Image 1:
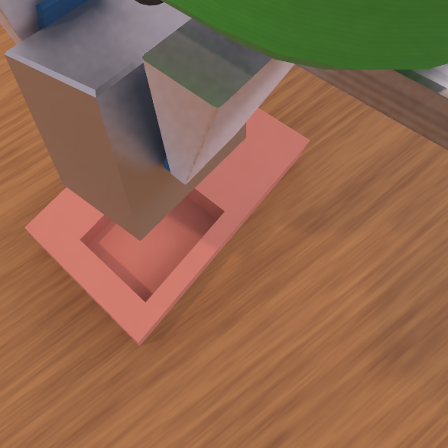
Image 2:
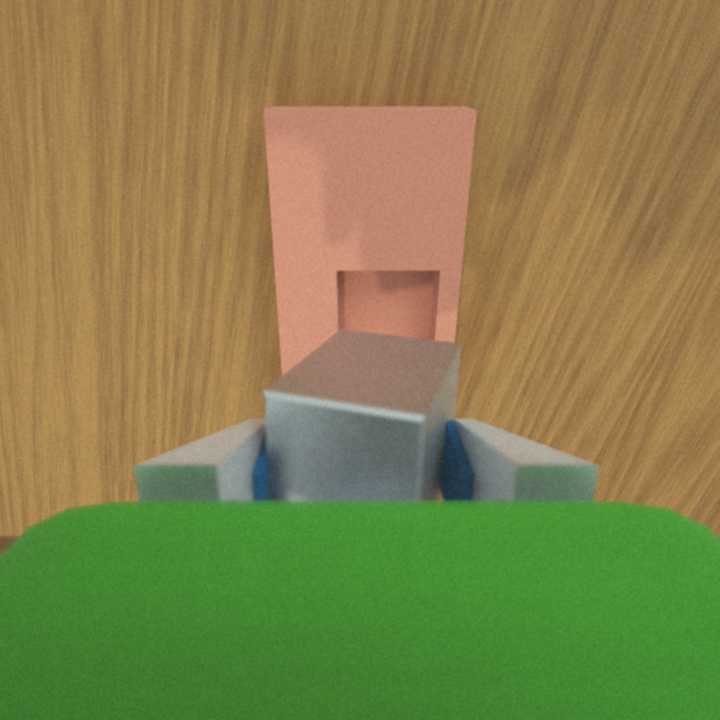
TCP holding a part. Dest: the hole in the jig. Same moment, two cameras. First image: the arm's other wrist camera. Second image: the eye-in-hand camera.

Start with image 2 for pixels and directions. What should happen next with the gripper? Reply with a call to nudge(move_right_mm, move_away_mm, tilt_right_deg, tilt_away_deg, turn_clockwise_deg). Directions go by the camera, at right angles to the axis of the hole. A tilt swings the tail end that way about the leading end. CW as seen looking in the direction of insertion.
nudge(0.1, 1.4, 17, 10, 0)
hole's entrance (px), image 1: (152, 225)
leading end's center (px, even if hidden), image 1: (153, 163)
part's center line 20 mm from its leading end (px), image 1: (141, 106)
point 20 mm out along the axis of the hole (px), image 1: (151, 206)
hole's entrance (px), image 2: (386, 334)
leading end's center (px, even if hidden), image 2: (395, 413)
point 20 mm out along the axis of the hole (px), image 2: (389, 362)
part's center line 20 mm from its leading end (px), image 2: (373, 449)
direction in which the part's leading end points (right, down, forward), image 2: [0.32, -0.32, 0.89]
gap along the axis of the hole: 51 mm
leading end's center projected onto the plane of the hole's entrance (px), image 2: (385, 330)
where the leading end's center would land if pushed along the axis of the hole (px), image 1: (153, 222)
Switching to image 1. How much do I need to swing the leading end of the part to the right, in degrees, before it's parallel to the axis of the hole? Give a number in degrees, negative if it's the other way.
-9
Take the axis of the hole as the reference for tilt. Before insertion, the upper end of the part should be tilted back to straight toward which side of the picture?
Right
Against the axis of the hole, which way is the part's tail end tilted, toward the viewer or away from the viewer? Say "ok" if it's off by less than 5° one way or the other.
away
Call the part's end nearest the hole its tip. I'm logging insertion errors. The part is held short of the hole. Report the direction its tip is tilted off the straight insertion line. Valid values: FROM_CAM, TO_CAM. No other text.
TO_CAM
